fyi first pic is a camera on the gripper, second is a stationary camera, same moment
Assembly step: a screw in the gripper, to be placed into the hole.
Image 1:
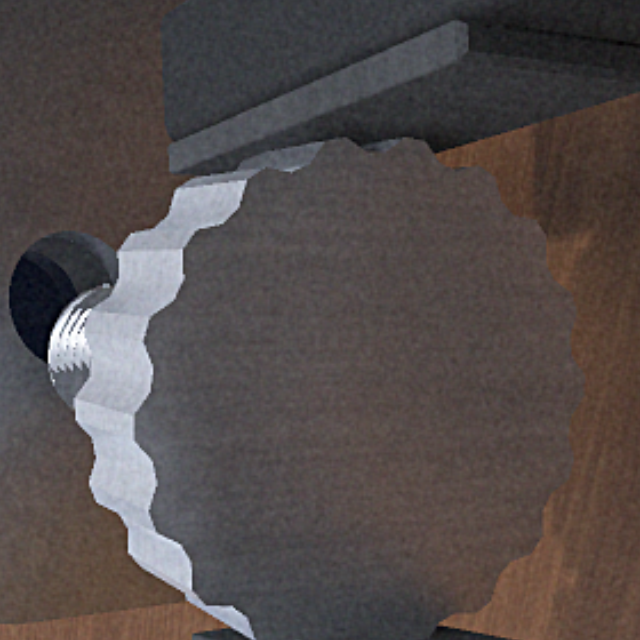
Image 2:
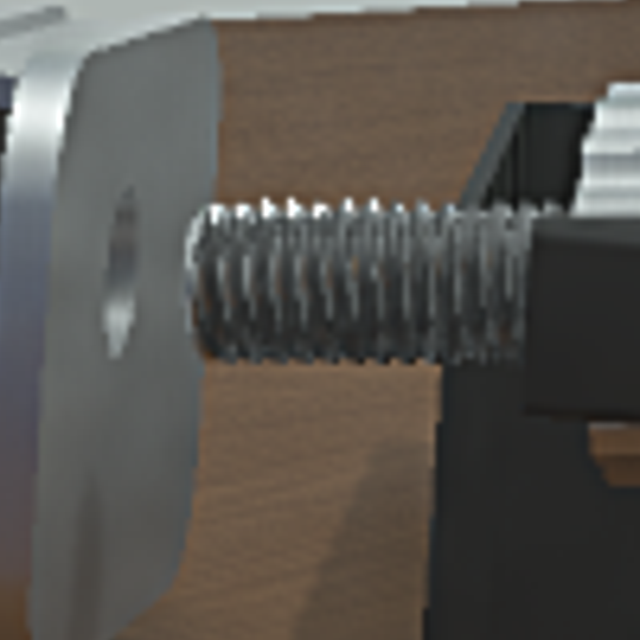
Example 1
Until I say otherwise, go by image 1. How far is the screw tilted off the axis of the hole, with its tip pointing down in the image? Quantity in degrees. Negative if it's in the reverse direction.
-6

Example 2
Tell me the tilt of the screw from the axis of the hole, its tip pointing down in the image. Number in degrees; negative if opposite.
-6

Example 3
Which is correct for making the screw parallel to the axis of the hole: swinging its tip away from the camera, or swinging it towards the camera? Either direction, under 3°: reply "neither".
Towards

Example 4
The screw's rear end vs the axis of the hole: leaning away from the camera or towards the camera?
Towards
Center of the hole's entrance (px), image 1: (73, 300)
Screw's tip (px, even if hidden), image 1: (111, 354)
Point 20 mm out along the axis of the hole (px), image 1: (154, 281)
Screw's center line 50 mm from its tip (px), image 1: (357, 401)
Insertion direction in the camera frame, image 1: [-0.46, 0.01, 0.89]
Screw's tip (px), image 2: (205, 283)
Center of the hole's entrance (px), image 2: (122, 270)
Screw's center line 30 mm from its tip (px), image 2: (505, 284)
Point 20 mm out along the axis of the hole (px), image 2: (322, 286)
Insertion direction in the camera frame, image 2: [-0.98, -0.08, 0.21]
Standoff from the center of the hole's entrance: 10 mm
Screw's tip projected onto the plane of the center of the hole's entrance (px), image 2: (109, 275)
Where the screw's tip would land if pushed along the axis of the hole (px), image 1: (75, 359)

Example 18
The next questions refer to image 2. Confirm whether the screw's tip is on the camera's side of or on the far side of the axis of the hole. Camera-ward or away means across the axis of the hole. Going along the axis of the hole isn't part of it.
Camera's side

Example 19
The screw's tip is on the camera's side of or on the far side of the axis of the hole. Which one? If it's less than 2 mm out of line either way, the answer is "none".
Camera's side
